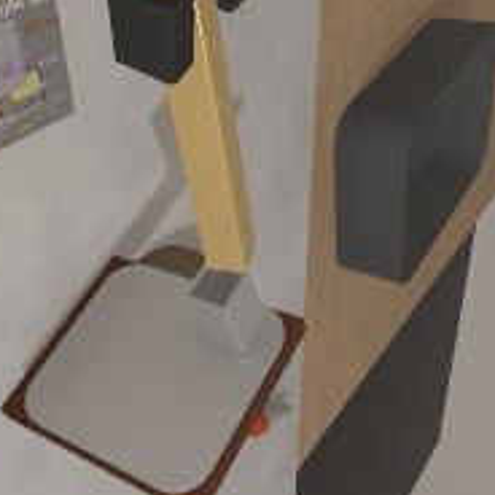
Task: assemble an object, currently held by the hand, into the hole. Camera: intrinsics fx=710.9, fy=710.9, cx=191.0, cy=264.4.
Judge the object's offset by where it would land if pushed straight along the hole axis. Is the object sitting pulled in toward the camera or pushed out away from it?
Pulled in toward the camera, 13 mm.
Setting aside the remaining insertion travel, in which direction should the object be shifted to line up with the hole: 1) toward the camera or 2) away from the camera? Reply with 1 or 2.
2
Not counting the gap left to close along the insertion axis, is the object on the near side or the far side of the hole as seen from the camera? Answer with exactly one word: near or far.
near
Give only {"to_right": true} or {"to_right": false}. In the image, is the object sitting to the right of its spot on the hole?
{"to_right": true}
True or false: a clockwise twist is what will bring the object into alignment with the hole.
True
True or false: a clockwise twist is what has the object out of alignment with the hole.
False
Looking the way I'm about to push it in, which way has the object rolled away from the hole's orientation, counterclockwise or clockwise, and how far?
Counterclockwise, 16.2°.
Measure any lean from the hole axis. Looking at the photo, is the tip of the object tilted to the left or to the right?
To the left.
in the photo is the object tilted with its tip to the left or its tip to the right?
left
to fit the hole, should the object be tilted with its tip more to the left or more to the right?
right
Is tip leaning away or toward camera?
toward
